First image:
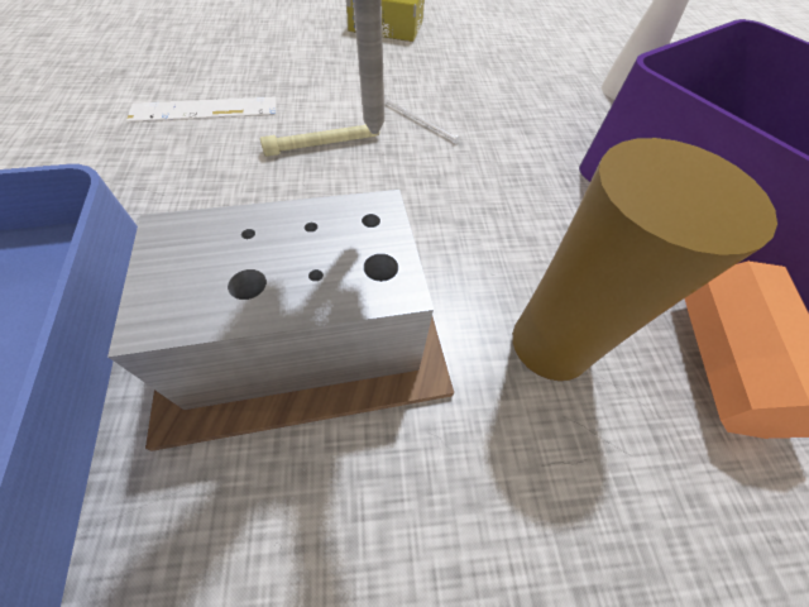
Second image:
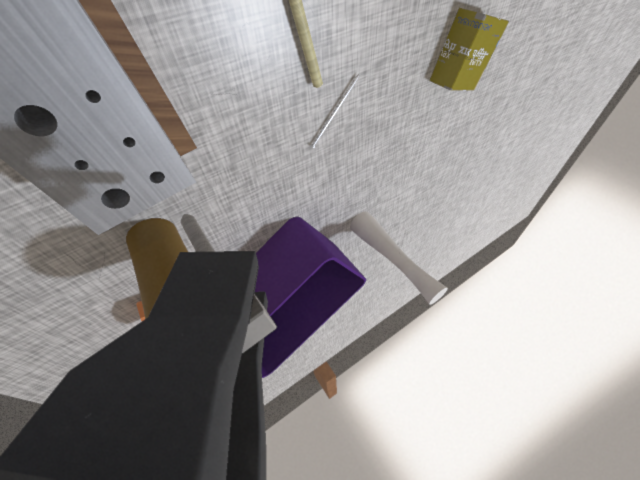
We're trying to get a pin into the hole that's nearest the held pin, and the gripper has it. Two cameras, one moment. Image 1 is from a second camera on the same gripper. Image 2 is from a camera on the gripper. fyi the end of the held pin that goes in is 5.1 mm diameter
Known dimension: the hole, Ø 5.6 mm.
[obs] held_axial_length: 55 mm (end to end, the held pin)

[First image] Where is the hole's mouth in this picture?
x=371, y=220
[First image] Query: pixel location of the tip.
x=374, y=131
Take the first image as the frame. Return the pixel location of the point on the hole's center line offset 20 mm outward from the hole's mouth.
x=369, y=162
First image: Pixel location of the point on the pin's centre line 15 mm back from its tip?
x=370, y=63
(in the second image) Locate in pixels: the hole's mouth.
x=157, y=177
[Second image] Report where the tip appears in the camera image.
x=185, y=216
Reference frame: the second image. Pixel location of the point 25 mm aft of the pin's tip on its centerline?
x=210, y=260
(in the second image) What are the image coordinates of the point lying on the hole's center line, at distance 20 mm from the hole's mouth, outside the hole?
x=171, y=205
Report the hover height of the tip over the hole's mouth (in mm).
26.7
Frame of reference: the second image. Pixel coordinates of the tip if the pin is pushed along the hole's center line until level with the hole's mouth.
x=165, y=177
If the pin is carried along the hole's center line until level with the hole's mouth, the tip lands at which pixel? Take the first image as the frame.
x=375, y=214
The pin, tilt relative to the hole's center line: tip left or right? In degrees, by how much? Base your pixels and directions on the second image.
1 degree left
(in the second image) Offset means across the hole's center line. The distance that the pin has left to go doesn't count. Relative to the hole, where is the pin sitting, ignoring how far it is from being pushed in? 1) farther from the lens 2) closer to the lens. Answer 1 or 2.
1
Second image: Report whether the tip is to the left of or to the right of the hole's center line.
Right
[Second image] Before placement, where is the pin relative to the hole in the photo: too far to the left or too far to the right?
It's too far to the right.
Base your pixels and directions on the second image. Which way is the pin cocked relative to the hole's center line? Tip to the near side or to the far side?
Far side
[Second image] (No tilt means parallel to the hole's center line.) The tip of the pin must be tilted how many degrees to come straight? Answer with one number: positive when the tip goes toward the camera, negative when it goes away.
+3°
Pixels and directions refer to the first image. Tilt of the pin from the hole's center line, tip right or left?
Right
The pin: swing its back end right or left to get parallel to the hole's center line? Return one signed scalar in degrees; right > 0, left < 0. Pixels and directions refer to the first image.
3
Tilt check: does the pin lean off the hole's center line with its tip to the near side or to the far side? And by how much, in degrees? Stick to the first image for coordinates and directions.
1 degree to the near side
